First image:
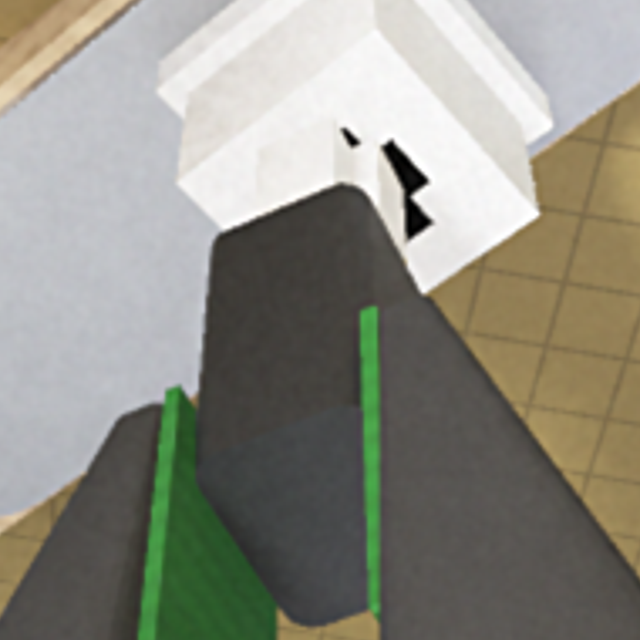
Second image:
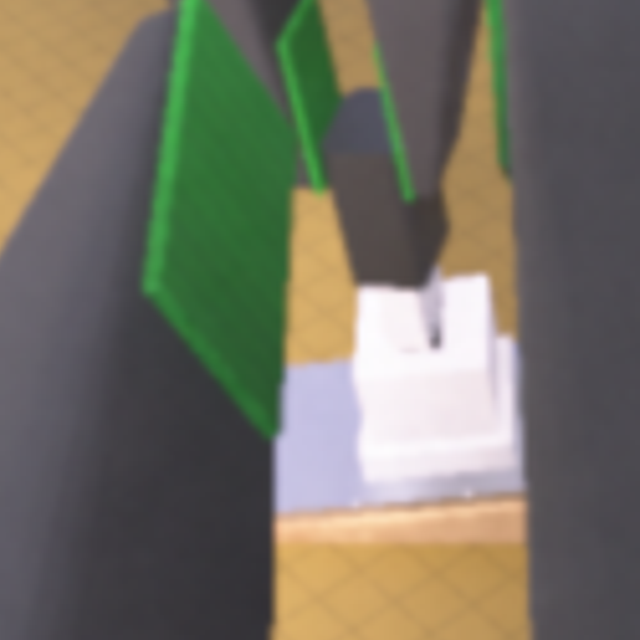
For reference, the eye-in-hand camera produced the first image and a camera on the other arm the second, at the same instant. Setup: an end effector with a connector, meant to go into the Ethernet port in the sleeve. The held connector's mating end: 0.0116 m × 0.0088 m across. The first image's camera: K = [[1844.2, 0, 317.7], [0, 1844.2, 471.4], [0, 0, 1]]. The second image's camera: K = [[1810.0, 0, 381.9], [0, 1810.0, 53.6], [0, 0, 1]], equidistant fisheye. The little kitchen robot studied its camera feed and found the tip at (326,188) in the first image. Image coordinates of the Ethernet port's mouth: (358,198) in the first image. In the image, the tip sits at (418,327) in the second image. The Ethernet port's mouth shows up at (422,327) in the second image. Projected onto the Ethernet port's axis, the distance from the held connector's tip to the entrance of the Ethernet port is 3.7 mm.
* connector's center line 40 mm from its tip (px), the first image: (329,504)
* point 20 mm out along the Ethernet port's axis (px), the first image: (363,334)
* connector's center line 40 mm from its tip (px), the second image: (374,129)
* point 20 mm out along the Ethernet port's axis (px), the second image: (401,234)
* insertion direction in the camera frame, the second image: [0.17, 0.82, 0.55]
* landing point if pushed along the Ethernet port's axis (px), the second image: (421,343)
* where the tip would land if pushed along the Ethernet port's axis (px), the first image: (326,166)
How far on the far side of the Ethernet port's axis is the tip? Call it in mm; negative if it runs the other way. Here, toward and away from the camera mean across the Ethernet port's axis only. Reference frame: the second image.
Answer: -4
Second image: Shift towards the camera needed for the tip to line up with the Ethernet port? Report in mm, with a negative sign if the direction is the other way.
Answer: -4
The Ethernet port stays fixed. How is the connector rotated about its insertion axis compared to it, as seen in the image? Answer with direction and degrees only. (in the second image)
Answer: clockwise 14 degrees
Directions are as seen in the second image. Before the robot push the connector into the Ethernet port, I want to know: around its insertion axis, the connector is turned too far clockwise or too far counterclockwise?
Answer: Too far clockwise
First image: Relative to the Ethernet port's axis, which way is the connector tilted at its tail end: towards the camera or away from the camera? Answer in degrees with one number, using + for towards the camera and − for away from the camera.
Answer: 0
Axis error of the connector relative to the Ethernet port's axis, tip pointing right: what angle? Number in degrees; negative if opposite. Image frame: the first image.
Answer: 0
